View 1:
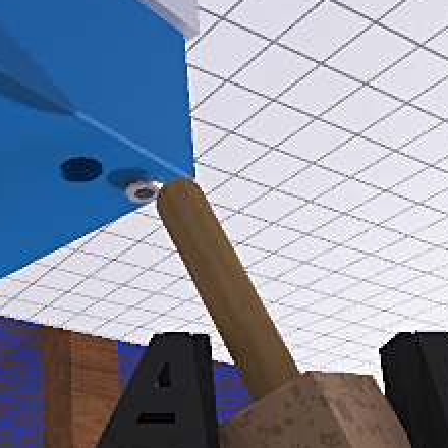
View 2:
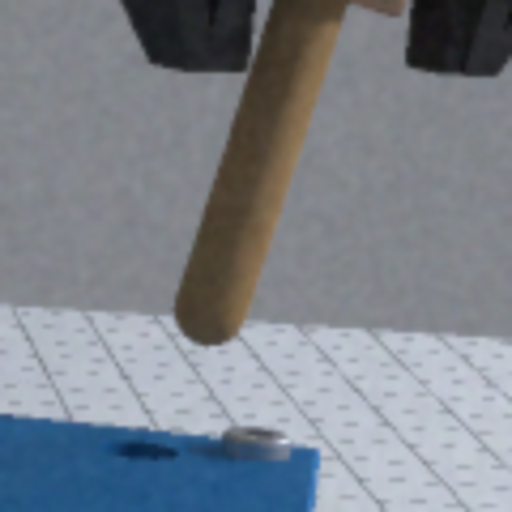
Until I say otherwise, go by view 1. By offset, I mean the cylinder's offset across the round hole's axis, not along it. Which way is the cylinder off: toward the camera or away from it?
Toward the camera, 6.0 mm.
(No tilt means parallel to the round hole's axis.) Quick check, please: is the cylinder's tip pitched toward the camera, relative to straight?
No
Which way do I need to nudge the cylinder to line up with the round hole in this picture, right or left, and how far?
Left, 12.4 mm
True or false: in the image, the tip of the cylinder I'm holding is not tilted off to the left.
False
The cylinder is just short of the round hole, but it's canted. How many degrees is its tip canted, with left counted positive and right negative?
+20.1°
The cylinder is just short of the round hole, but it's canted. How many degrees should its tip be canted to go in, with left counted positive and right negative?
-20.1°
